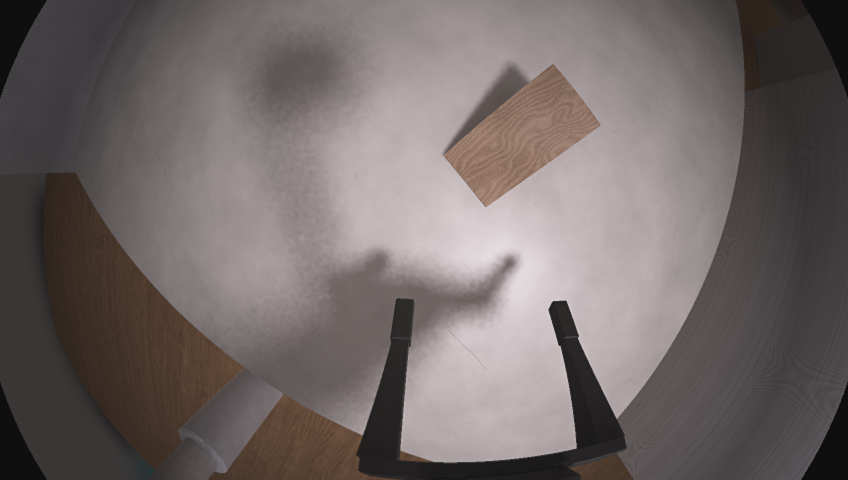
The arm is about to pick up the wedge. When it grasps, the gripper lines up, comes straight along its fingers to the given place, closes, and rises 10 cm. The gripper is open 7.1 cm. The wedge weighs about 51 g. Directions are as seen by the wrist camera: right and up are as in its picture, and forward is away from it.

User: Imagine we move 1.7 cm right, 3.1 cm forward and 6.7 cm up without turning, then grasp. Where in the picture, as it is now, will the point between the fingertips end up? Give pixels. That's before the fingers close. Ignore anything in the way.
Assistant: (501, 185)

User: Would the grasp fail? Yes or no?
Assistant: Yes
